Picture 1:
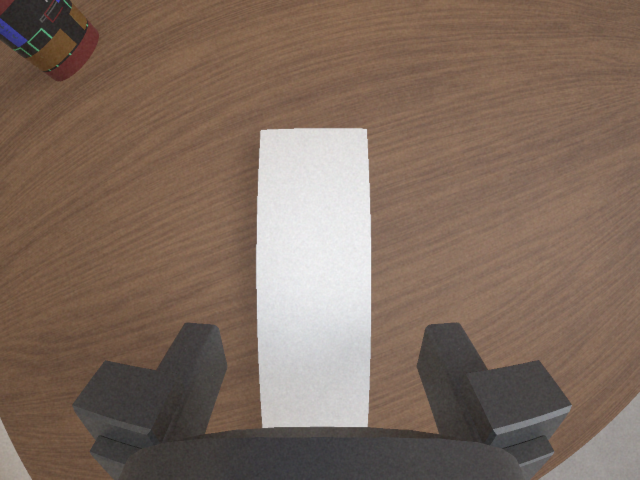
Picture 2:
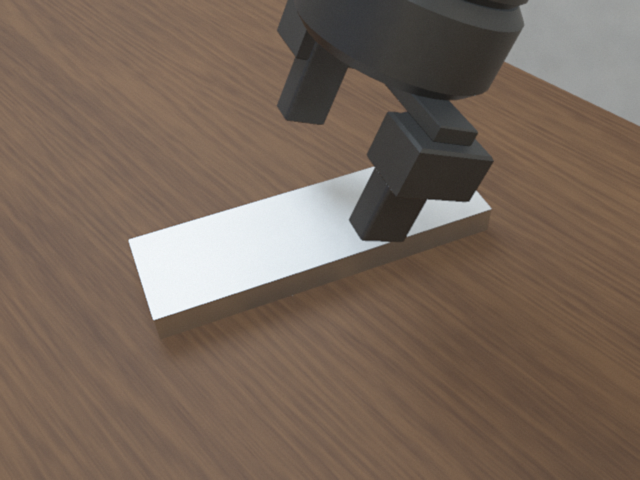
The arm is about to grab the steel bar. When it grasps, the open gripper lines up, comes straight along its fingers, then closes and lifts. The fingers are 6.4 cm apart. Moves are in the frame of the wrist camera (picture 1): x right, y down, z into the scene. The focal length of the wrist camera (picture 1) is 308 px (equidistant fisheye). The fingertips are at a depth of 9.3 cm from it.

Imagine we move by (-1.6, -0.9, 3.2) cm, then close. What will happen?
A finger hits the steel bar on the way in.

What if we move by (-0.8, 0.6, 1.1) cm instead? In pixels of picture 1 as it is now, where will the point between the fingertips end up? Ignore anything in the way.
(299, 355)

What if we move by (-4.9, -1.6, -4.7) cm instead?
(77, 333)

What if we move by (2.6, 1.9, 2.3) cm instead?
(384, 371)

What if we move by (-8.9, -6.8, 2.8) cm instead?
(128, 167)

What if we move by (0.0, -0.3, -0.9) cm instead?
(322, 350)

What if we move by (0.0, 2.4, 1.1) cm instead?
(321, 399)
